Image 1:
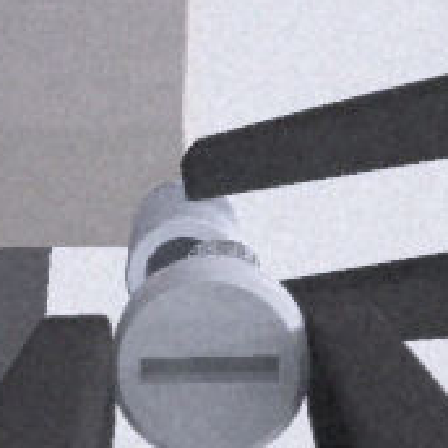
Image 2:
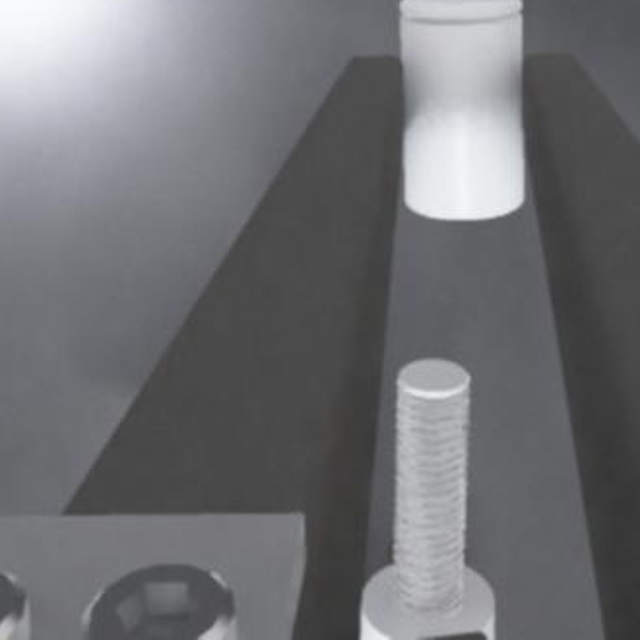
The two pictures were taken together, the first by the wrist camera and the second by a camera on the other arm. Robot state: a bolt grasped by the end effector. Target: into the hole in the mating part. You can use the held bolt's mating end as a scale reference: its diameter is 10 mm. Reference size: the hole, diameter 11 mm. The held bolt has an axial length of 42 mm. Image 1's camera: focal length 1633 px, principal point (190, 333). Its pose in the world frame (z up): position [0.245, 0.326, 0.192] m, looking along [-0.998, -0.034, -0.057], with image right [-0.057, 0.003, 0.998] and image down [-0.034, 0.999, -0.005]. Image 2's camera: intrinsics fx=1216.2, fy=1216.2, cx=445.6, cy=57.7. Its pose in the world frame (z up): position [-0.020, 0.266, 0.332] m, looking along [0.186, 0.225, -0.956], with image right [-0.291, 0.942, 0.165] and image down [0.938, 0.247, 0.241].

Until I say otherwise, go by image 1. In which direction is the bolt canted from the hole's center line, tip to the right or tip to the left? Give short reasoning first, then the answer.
Tip at (221, 277)
30 mm back along its center line: (213, 338)
If it were straight, that would be at (229, 349)
The difference has a component of 16.2 px to the left
At about 9.91 px/mm, that's 16.2 / 9.91 = 1.6 mm
Its tail end leans asin(1.6 / 30) = 3° that way, so its tip points to the right
=> Right
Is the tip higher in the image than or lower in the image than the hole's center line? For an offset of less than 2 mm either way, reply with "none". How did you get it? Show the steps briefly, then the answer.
Tip at (221, 277), hole at (185, 277)
Gap along the axis ≈ 22.8 mm
Pushed straight in, it lands at (217, 235)
Its miss has a component of 41.2 px toward the top of the picture
Scale that way ≈ 7.36 px/mm
Offset = 41.2 / 7.36 = 5.6 mm
=> Higher
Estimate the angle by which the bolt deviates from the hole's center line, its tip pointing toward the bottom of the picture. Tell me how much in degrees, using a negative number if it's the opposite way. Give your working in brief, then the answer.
Tip at (221, 277)
30 mm back along its center line: (213, 338)
If it were straight, that would be at (229, 349)
The difference has a component of 10.8 px toward the top of the picture
At about 9.52 px/mm, that's 10.8 / 9.52 = 1.1 mm
Its tail end leans asin(1.1 / 30) = 2° that way, so its tip points toward the bottom of the picture
=> 2
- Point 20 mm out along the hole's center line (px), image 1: (186, 316)
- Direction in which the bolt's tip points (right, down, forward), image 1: [0.05, -0.24, 0.97]
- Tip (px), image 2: (433, 375)
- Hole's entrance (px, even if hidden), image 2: (464, 201)
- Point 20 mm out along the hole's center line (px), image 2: (467, 339)
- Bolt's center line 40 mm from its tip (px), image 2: (427, 629)
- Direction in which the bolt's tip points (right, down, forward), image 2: [0.02, -0.97, -0.23]
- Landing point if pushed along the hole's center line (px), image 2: (429, 214)
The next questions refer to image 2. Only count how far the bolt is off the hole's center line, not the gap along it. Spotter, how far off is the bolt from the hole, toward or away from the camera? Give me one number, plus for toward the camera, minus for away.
+5.1 mm
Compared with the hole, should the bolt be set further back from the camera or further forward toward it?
Further back
